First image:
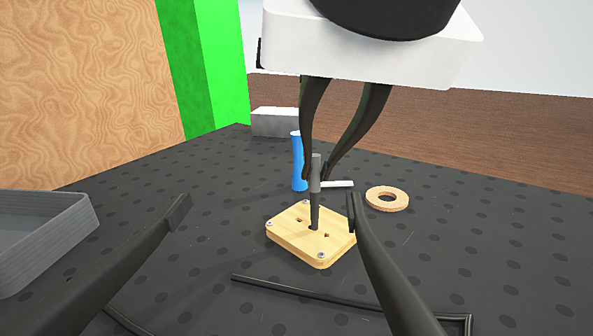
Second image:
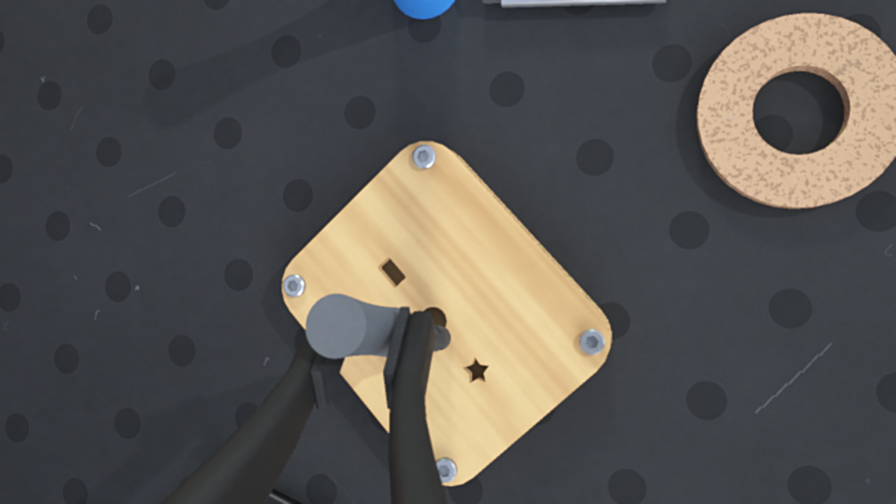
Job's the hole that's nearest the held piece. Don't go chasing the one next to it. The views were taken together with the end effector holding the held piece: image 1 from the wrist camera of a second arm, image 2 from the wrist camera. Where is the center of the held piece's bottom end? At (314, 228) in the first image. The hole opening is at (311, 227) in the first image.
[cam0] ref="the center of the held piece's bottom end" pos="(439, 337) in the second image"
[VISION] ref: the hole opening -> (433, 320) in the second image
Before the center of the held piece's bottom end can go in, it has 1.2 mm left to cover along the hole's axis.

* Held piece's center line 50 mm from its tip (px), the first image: (314, 172)
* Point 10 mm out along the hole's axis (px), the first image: (311, 217)
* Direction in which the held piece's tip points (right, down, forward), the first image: [0.02, 0.95, 0.33]
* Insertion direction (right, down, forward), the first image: [0.04, 0.89, 0.44]
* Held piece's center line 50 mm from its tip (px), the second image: (368, 329)
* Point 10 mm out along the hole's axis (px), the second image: (420, 324)
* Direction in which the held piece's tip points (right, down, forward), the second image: [0.23, 0.14, 0.96]
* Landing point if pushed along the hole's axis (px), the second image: (440, 337)
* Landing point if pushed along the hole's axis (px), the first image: (314, 229)
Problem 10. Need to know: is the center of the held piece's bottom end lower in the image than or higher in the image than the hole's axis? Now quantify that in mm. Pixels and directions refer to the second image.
Lower, 4.3 mm
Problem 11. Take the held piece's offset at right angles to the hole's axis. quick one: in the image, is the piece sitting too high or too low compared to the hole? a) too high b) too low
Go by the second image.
b
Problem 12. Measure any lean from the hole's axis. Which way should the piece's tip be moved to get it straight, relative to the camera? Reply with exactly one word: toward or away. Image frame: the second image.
toward
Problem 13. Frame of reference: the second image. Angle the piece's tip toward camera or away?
toward
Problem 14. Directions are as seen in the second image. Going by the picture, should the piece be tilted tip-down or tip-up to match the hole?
tip-up
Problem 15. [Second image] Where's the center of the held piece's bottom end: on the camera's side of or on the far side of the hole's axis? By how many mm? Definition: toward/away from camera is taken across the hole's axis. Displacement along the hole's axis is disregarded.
Camera's side, 0.5 mm
